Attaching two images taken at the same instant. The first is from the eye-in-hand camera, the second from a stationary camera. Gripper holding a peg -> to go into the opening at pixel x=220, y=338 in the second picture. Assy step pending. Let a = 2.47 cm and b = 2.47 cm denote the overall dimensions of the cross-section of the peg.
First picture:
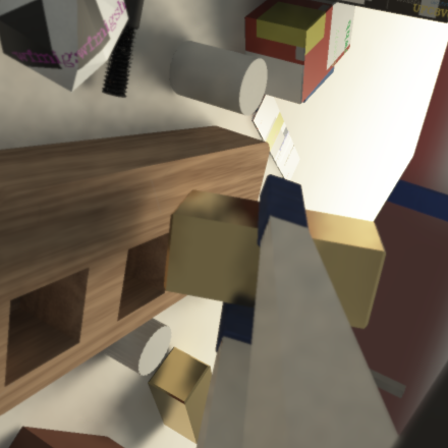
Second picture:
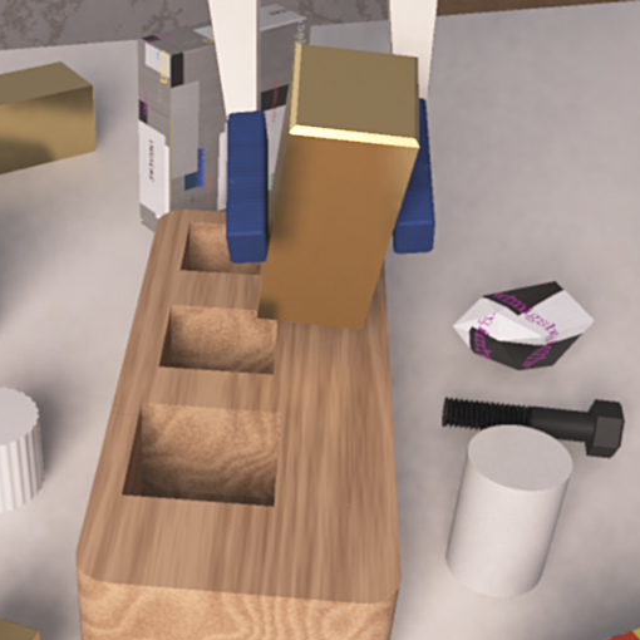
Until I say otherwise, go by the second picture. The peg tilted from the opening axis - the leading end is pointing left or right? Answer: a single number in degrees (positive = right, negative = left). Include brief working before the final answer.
Leading end at (310, 284)
50 mm back along its center line: (347, 130)
If it were straight, that would be at (329, 81)
The difference has a component of 18.2 px right
At about 4.86 px/mm, that's 18.2 / 4.86 = 3.7 mm
Its back end leans asin(3.7 / 50) = 4° that way, so its leading end points left
Answer: -4
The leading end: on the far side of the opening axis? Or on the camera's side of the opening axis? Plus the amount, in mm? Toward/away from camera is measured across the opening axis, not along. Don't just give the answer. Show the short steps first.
The second picture: leading end at (310, 284), opening at (220, 338)
The first picture: leading end at (177, 237), opening at (148, 273)
Let g be the gap along the axis, d the offset away from the second picture's camera, and s the offset to the right in the second picture
s ≈ 20.9 mm
In the second picture it looks 13.4 mm out along the axis: 0.83 g + 0.56 d - 0.02 s = 13.4
In the first picture it looks 2.9 mm out along the axis: 0.88 g - 0.4 d - 0.27 s = 2.9
Solving: g = 12.5 mm, d = 6.1 mm
Answer: 6.1 mm to the far side
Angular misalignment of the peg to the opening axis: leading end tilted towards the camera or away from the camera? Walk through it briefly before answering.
If it were straight, the peg would be seen about 59° from end-on
It's seen about 39° from end-on
Its back end leans 59 - 39 = 20° towards the camera, so its leading end points away from the camera
Answer: away
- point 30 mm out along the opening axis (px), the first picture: (221, 308)
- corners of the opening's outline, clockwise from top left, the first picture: (128, 249), (177, 228), (164, 293), (117, 321)
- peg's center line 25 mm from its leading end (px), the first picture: (255, 251)
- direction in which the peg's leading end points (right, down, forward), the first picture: [-0.98, -0.17, 0.08]
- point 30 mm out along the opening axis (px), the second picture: (224, 228)
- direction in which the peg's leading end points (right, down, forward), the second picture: [-0.05, 0.50, 0.86]
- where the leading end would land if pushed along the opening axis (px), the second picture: (306, 328)
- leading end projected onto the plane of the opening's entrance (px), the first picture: (145, 223)
